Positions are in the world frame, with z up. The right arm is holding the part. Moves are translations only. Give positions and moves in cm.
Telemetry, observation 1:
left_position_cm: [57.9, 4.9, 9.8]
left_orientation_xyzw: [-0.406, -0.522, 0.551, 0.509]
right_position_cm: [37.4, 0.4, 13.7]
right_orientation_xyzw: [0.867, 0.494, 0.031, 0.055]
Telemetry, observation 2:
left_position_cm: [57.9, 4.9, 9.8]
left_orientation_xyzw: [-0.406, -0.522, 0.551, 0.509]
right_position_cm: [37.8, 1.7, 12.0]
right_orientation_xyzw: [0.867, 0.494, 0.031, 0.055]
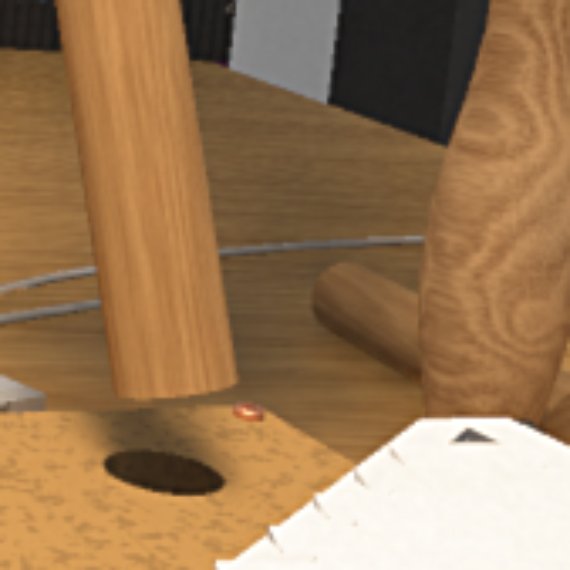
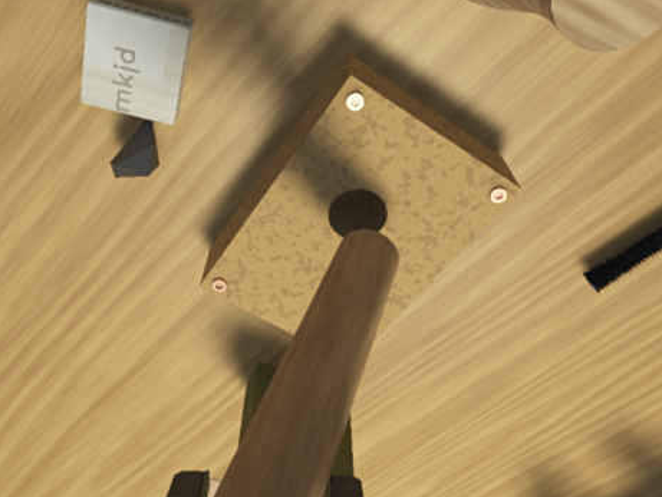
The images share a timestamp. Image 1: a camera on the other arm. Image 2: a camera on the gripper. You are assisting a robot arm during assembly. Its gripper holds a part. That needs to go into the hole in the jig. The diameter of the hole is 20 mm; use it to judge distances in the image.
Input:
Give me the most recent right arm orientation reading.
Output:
[0.867, 0.494, 0.031, 0.055]
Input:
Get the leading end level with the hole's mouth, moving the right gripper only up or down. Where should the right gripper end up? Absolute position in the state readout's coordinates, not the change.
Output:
[37.8, 1.7, 10.4]
